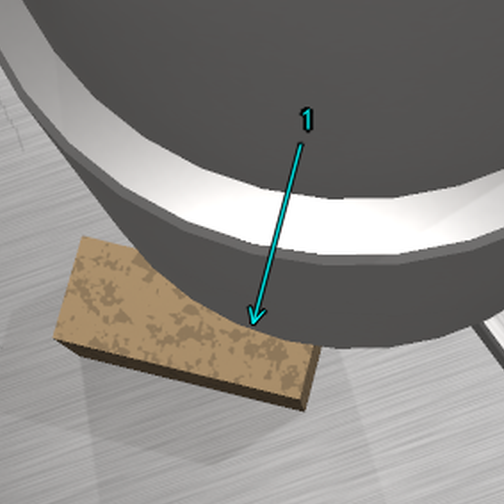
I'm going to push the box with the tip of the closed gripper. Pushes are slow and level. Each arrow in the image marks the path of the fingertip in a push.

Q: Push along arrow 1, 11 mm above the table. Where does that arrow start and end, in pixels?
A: From (300, 144) to (253, 323)

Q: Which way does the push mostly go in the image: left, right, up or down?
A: down

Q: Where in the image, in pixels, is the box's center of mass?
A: (197, 327)

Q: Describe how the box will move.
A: It slides, and turns clockwise by about 30° (seen from above).
